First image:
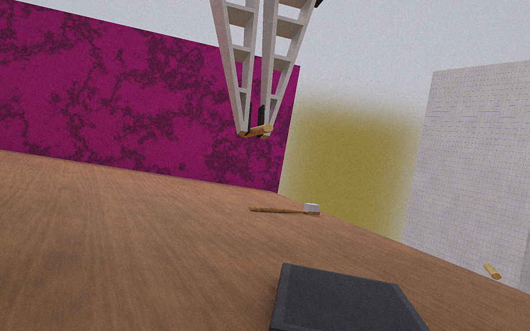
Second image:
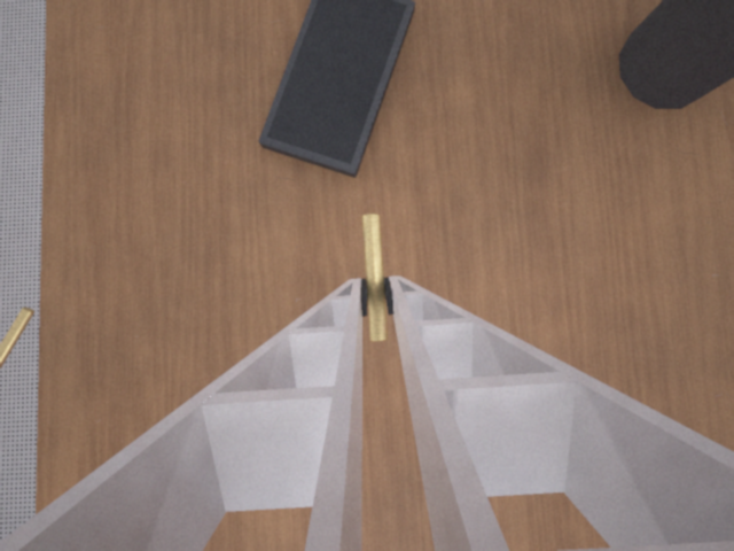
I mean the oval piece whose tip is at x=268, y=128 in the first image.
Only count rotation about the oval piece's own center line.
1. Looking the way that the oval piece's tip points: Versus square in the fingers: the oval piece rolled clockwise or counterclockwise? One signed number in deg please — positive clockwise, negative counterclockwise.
12
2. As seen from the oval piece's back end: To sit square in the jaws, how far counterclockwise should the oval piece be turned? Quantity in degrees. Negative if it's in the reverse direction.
12
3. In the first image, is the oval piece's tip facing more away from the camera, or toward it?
Toward
